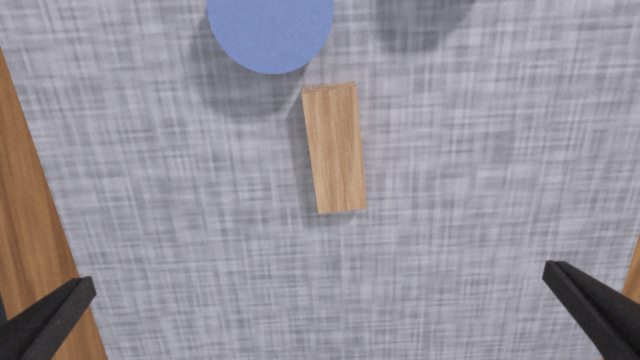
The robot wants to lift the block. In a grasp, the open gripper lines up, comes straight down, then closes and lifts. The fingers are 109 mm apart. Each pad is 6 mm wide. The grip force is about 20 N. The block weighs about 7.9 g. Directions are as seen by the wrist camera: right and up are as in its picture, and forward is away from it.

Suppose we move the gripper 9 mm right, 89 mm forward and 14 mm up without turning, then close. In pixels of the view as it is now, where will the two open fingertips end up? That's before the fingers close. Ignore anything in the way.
(218, 204) and (459, 196)

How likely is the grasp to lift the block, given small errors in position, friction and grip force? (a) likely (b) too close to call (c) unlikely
a
